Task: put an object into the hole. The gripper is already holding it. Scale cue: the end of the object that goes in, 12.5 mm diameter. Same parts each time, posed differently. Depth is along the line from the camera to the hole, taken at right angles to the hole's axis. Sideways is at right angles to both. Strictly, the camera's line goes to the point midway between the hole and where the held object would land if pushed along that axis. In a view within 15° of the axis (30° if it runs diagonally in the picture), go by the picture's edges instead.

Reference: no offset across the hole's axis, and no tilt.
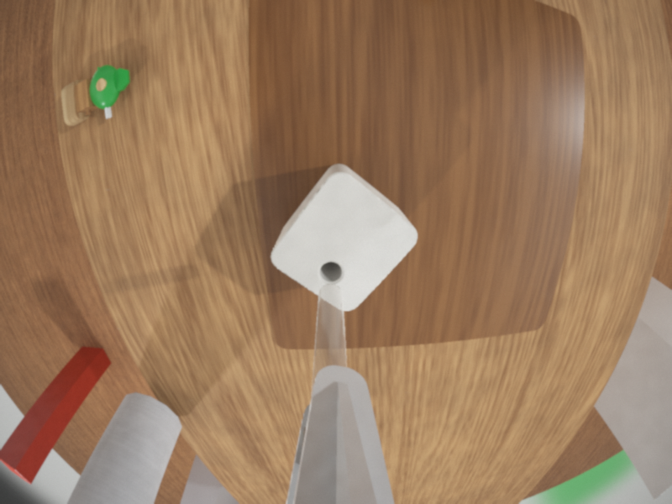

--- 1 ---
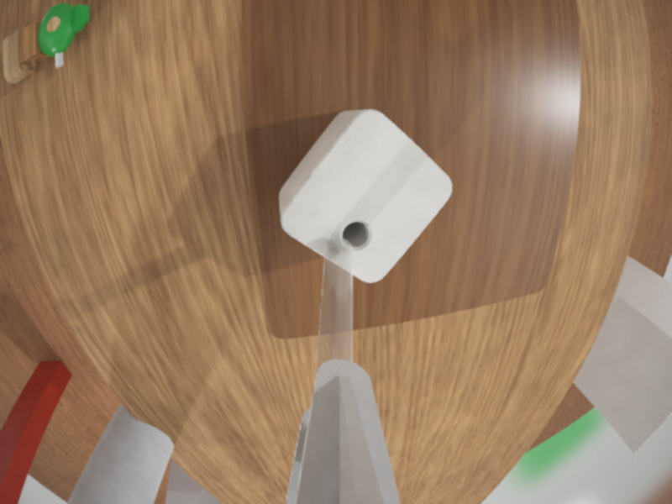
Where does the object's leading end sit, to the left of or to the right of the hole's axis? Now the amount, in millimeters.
left, 9.8 mm

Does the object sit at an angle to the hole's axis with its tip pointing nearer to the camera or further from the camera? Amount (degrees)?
nearer, 10 degrees

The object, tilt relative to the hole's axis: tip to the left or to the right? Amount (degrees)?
right, 19 degrees
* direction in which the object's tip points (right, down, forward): [0.03, -0.68, 0.73]

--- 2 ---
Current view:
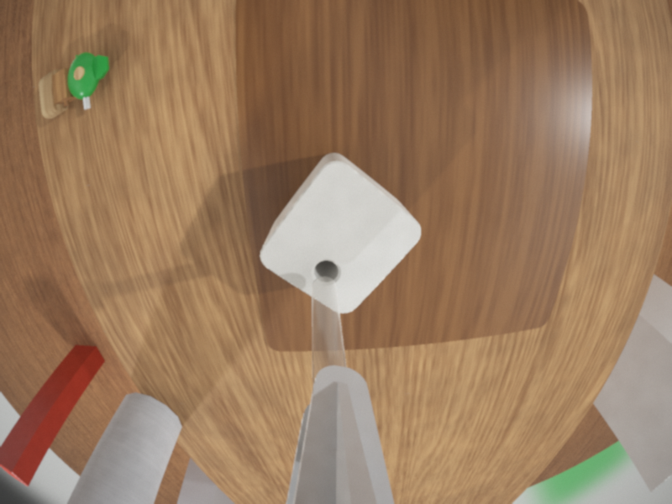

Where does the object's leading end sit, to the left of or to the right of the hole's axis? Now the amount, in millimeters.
left, 1.3 mm

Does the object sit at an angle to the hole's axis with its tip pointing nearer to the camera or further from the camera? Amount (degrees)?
nearer, 2 degrees

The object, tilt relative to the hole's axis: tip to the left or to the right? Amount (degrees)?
left, 2 degrees
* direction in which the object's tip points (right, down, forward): [-0.07, -0.43, 0.90]

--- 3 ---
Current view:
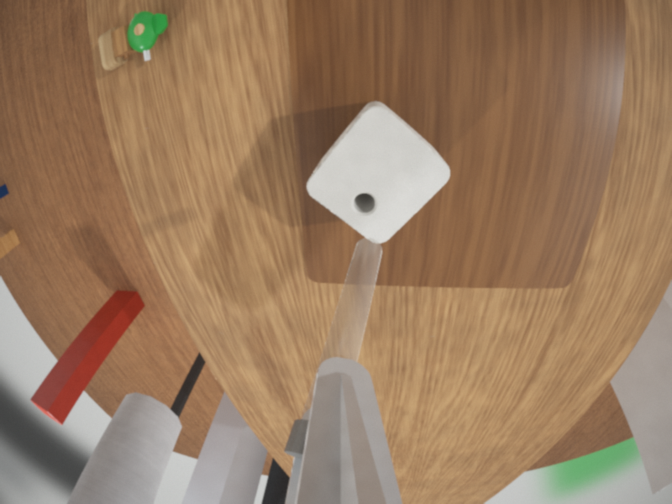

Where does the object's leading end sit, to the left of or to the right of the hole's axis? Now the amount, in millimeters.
right, 4.1 mm

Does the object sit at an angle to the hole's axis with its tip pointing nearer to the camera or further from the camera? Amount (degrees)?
nearer, 11 degrees

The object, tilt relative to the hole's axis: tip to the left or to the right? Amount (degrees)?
right, 8 degrees
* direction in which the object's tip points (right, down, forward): [0.25, -0.66, 0.71]

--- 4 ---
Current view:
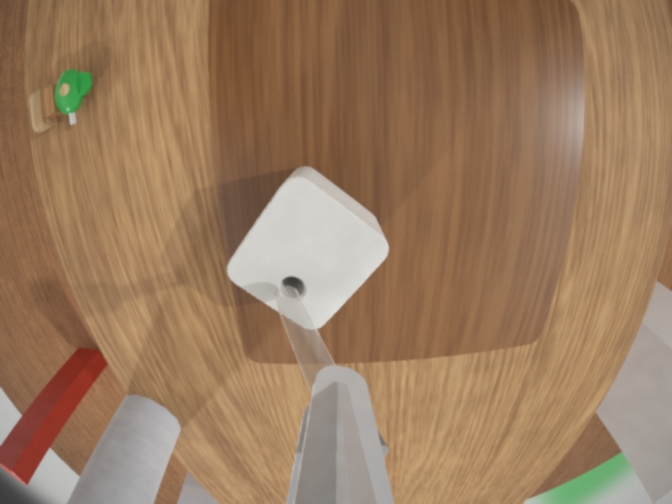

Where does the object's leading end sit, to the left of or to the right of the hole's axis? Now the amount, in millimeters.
left, 2.1 mm

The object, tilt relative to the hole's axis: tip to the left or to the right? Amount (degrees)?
left, 20 degrees
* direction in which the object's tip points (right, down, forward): [-0.36, -0.39, 0.85]

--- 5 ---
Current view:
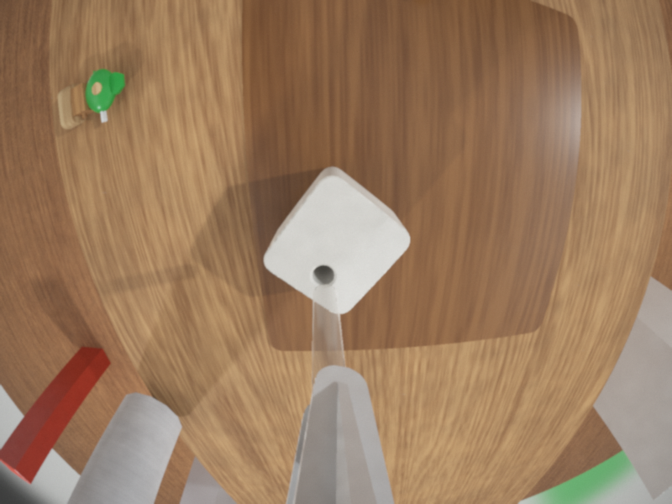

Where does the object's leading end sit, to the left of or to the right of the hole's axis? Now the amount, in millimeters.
right, 1.5 mm

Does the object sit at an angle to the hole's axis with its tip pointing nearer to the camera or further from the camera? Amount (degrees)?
0 degrees

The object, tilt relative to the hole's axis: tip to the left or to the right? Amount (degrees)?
left, 3 degrees
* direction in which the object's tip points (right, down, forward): [-0.05, -0.38, 0.92]
